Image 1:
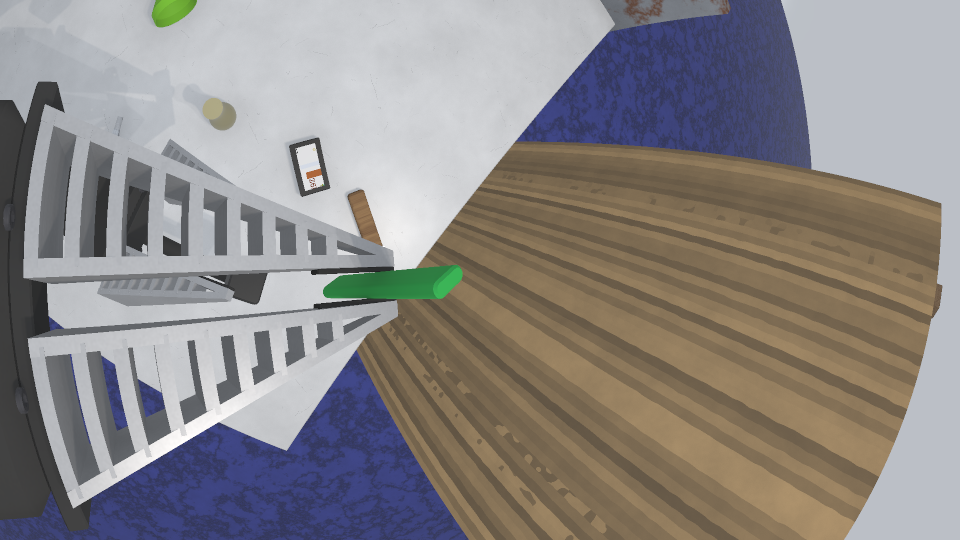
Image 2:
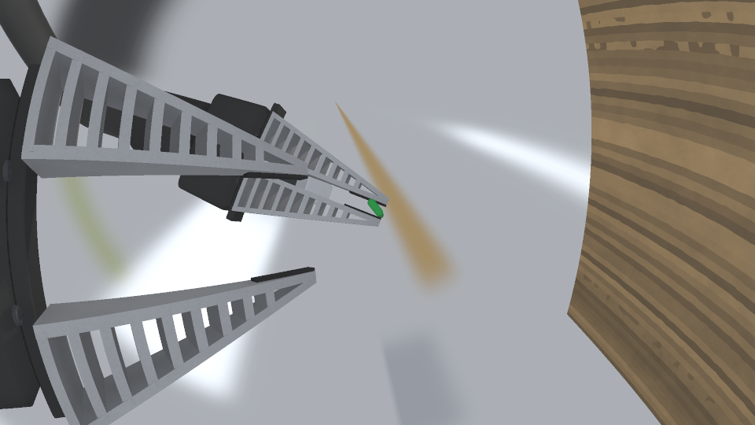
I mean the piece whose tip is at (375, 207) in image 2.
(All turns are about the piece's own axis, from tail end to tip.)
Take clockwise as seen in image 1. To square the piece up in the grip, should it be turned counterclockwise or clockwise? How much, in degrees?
30° clockwise
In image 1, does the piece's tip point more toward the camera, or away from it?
Away
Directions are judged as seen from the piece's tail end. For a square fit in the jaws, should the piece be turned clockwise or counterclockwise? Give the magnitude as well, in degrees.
30° clockwise
